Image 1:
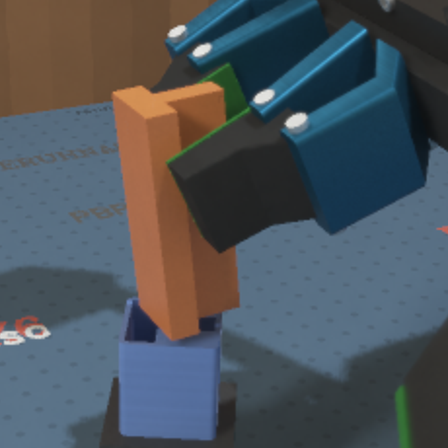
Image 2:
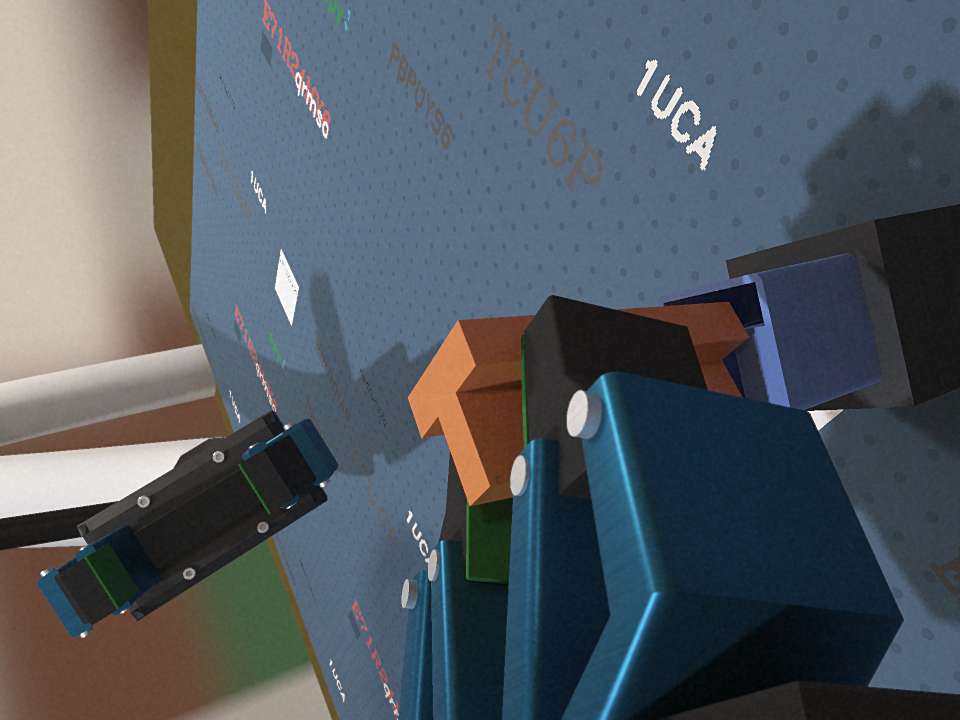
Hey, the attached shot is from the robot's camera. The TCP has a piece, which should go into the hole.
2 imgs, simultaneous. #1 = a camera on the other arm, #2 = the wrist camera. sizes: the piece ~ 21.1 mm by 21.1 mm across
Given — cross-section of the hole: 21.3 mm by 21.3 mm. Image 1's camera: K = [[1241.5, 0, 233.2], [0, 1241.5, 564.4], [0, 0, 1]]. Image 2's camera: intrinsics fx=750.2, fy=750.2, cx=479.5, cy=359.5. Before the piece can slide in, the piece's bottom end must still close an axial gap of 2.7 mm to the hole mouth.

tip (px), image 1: (195, 312)
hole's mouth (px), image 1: (171, 322)
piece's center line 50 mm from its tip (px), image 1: (174, 105)
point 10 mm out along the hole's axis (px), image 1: (172, 284)
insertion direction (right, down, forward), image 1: [-0.04, 0.78, 0.63]
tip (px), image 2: (718, 386)
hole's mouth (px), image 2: (719, 352)
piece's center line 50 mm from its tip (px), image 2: (468, 424)
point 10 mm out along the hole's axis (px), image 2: (678, 363)
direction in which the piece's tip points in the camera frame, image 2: [0.86, -0.09, 0.51]
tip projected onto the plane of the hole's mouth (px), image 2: (728, 383)
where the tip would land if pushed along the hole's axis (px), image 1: (195, 322)
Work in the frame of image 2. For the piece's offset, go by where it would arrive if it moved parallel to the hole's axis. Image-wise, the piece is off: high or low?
Low
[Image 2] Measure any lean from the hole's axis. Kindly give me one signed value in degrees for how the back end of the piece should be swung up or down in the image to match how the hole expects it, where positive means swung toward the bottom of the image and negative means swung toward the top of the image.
+6.5°
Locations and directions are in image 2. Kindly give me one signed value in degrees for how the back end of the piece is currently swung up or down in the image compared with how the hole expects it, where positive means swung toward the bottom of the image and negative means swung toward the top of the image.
-6.5°
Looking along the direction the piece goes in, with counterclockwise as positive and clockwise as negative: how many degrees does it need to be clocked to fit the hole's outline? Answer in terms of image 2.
-26.4°
